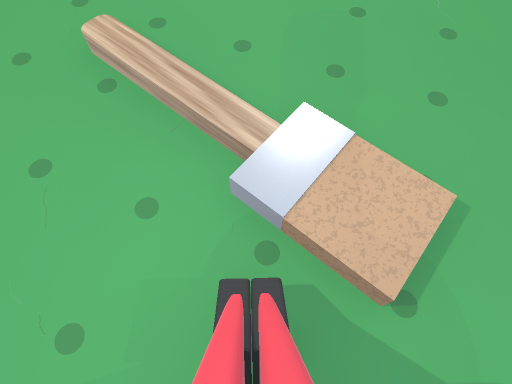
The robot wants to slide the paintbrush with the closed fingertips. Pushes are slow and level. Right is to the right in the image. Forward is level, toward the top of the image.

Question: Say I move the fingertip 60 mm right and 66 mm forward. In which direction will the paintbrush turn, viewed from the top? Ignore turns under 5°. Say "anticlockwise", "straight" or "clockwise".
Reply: anticlockwise
